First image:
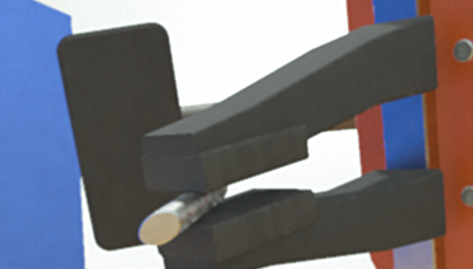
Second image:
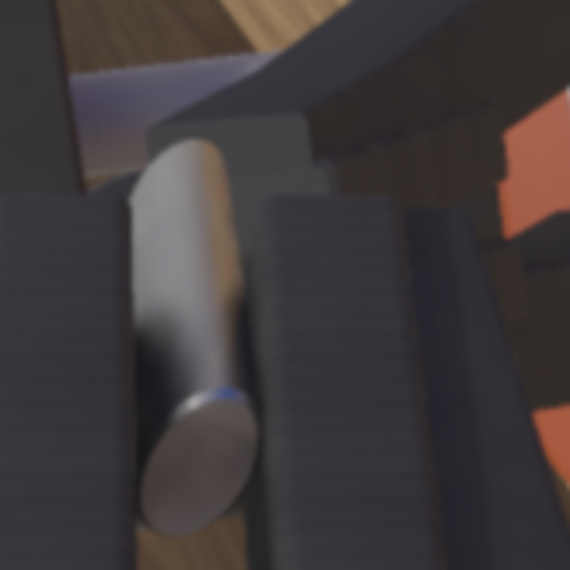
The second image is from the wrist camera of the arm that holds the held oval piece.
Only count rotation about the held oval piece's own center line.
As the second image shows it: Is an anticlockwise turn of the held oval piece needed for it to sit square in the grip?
Yes

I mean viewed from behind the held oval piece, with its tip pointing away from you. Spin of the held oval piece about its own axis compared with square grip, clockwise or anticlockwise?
Clockwise

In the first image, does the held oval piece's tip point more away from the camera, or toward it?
Toward

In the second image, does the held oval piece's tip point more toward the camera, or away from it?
Away

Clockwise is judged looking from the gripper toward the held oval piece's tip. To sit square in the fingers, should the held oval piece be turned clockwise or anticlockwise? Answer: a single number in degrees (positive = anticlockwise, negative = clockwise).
24

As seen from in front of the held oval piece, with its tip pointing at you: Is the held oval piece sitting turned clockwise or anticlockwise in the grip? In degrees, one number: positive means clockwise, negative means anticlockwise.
-24
